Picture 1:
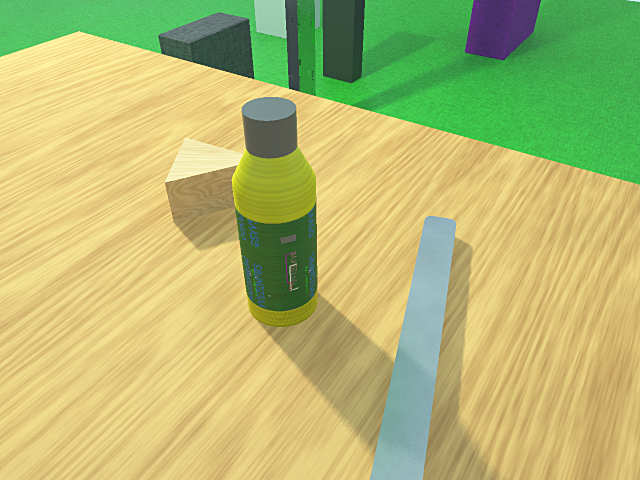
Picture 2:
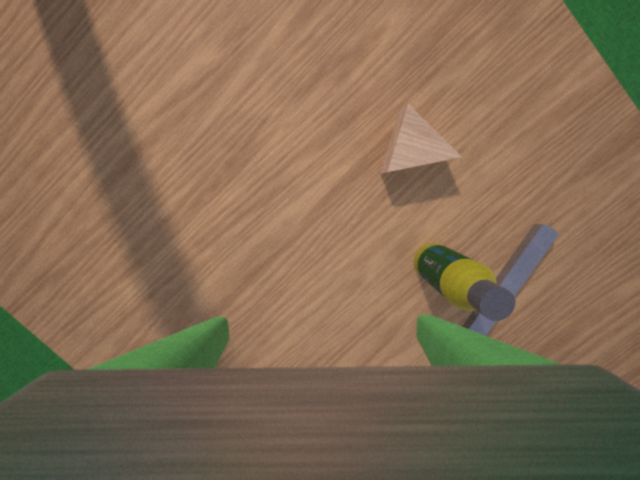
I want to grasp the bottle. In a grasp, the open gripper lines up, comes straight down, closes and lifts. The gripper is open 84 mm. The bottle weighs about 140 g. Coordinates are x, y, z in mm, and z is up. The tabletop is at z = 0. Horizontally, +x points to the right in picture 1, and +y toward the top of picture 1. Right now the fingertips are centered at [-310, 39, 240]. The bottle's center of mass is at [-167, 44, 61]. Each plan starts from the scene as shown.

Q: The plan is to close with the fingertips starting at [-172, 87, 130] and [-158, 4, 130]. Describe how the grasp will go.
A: It's held firmly, and lifts cleanly.

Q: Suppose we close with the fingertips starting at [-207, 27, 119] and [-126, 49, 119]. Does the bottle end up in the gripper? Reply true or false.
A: true

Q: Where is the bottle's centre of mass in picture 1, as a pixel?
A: [277, 231]

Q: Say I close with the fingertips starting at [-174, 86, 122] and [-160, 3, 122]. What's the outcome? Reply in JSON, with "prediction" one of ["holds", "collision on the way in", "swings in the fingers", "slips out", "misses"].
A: {"prediction": "holds"}

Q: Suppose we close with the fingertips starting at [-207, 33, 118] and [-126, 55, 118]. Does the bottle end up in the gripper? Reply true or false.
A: true

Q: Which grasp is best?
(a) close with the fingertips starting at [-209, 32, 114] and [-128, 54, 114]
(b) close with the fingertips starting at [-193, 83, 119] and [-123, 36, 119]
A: (a)

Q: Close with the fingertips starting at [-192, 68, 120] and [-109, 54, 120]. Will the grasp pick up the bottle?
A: No

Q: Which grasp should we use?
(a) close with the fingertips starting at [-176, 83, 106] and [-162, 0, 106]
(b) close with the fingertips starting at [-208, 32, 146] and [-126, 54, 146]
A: (a)

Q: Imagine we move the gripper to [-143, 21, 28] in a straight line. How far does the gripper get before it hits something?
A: About 131 mm
